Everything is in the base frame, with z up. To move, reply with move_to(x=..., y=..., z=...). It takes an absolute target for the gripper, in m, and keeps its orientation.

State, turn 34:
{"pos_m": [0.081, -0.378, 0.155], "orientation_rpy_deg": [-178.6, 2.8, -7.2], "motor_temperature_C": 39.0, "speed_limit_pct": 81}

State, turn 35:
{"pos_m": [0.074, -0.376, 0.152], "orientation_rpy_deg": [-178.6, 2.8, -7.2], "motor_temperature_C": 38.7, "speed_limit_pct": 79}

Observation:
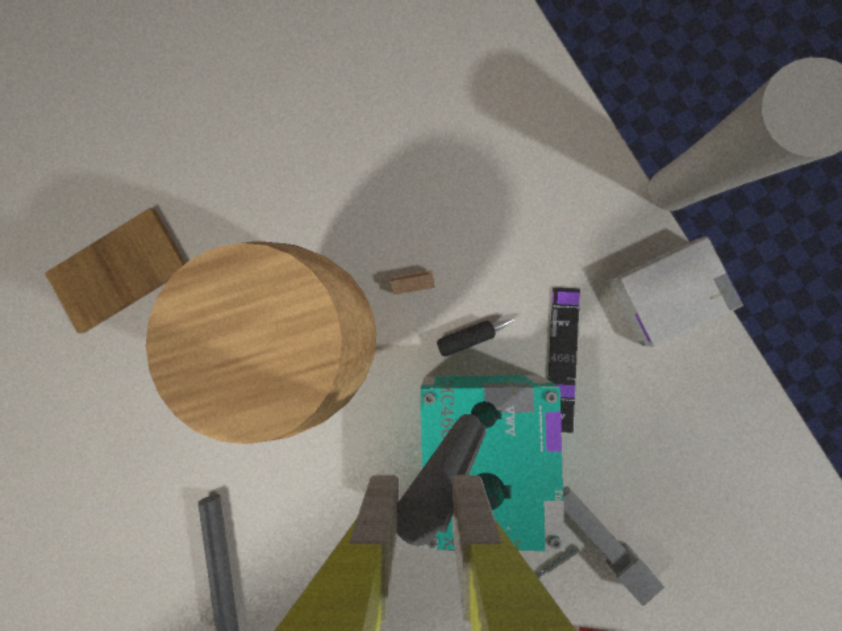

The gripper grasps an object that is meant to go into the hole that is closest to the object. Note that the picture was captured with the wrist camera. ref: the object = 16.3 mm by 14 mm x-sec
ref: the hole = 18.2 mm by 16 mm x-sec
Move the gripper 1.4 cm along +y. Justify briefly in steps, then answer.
Now at [0.074, -0.376, 0.152]
Move by [0.000, 0.014, 0.000]
x: 0.074 + 0.000 = 0.074
y: -0.376 + 0.014 = -0.362
z: 0.152 + 0.000 = 0.152
=> move_to(x=0.074, y=-0.362, z=0.152)
